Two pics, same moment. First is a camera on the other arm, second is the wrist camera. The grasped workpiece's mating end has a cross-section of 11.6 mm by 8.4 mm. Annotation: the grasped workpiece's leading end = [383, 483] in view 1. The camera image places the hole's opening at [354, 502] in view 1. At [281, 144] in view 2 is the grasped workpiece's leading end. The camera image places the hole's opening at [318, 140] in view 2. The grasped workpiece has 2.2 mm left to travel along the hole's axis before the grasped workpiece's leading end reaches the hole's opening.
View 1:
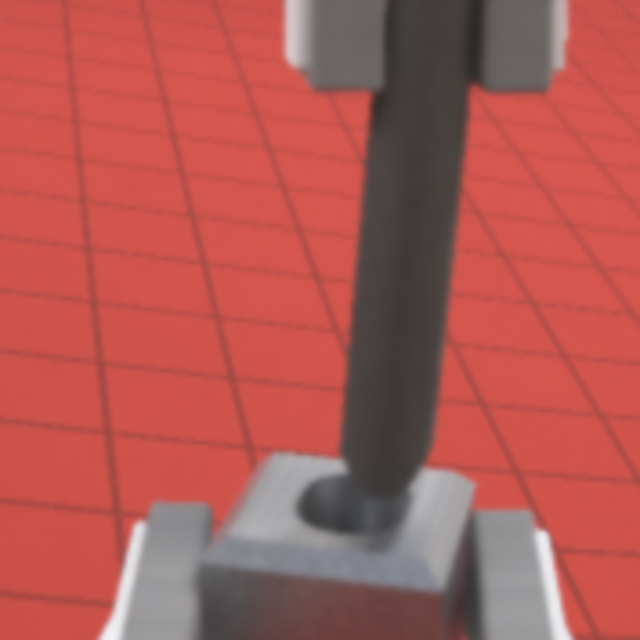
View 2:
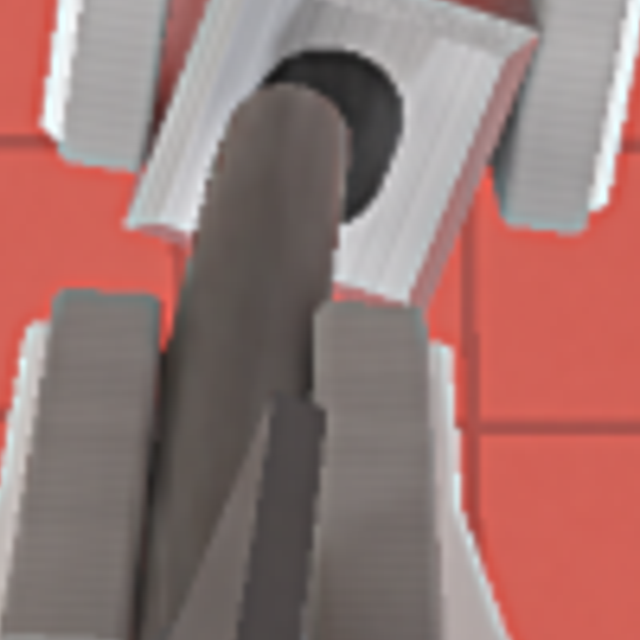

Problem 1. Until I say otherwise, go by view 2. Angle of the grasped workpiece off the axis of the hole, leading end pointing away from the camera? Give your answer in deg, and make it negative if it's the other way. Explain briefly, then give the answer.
Leading end at [281, 144]
50 mm back along its center line: [223, 461]
If it were straight, that would be at [267, 487]
The difference has a component of 24.2 px closer to the camera
At about 16.77 px/mm, that's 24.2 / 16.77 = 1.4 mm
Its back end leans asin(1.4 / 50) = 2° that way, so its leading end points farther from the camera
=> +2

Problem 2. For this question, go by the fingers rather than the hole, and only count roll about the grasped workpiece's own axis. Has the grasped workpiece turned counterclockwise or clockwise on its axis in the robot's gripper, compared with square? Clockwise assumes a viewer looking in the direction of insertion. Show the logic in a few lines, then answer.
Across its leading end, its midline runs from [246, 131] to [316, 157]
Square in the fingers, that would run from [244, 142] to [318, 146]
So it's rolled about 18° clockwise
=> clockwise

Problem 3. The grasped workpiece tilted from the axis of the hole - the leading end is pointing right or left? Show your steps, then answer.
Leading end at [281, 144]
50 mm back along its center line: [223, 461]
If it were straight, that would be at [267, 487]
The difference has a component of 44.8 px left
At about 19.13 px/mm, that's 44.8 / 19.13 = 2.3 mm
Its back end leans asin(2.3 / 50) = 3° that way, so its leading end points right
=> right
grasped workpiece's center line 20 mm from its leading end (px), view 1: [403, 282]
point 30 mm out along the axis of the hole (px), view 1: [366, 195]
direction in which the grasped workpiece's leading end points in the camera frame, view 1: [-0.08, 0.97, 0.25]
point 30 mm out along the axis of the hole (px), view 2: [317, 323]
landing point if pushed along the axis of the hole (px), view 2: [281, 132]
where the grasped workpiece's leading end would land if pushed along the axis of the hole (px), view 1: [382, 504]

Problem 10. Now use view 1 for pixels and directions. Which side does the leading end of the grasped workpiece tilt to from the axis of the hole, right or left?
left

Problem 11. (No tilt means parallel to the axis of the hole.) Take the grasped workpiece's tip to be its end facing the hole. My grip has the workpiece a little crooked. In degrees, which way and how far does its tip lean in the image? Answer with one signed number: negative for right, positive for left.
3°
